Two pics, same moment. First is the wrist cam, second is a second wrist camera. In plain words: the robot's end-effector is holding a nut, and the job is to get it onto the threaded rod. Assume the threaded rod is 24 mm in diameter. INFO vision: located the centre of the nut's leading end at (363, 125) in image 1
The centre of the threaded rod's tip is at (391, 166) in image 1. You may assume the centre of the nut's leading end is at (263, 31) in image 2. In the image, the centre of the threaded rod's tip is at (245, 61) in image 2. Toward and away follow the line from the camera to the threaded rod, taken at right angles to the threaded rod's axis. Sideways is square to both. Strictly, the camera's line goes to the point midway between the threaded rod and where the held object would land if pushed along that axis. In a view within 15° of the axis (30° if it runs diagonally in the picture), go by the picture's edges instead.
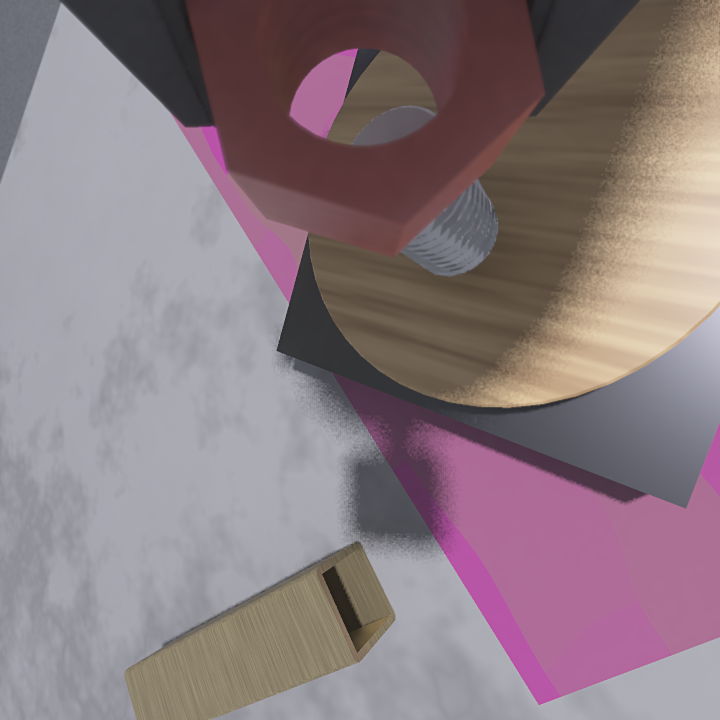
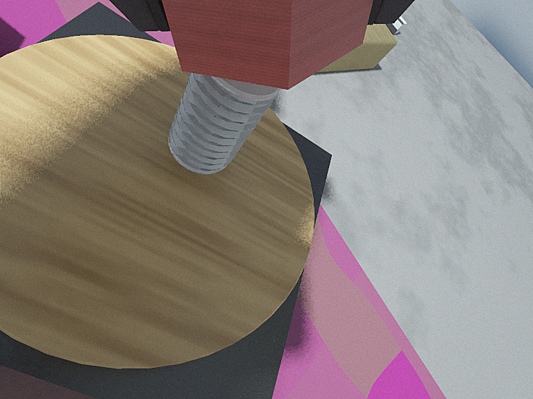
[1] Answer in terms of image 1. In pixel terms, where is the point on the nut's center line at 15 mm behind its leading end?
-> (363, 67)

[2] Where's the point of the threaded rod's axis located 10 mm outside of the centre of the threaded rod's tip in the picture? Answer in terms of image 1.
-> (365, 139)

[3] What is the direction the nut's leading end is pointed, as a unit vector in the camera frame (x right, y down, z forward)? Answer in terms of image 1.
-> [0.01, -0.05, 1.00]

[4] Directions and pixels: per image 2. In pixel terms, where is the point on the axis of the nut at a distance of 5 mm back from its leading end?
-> (263, 7)

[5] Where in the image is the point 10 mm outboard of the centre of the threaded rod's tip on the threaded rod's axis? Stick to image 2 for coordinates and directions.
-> (262, 28)

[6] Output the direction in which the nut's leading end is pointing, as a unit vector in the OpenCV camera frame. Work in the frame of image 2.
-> [0.02, 0.55, 0.83]

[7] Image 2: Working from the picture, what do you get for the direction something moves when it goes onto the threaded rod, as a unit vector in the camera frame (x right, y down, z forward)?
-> [-0.45, 0.41, 0.79]

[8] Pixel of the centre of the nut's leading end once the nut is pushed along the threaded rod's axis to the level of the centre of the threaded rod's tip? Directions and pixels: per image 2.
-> (245, 66)

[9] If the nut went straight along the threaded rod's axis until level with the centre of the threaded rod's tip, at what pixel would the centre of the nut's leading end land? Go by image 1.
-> (391, 156)

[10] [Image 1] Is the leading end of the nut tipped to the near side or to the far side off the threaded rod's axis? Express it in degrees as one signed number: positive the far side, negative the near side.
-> +23

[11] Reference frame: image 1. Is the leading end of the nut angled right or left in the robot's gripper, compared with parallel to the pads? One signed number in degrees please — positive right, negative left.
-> 0

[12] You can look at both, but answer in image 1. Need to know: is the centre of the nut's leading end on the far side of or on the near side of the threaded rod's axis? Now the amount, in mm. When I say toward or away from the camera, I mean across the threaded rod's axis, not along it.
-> 2 mm to the far side

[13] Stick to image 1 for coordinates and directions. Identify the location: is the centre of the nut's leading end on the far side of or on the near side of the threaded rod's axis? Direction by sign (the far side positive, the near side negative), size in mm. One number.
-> +2

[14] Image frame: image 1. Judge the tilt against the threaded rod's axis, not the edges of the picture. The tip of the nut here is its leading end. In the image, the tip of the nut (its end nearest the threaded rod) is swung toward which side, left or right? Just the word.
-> left

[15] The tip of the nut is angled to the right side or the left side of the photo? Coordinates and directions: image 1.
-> It is angled to the left side.
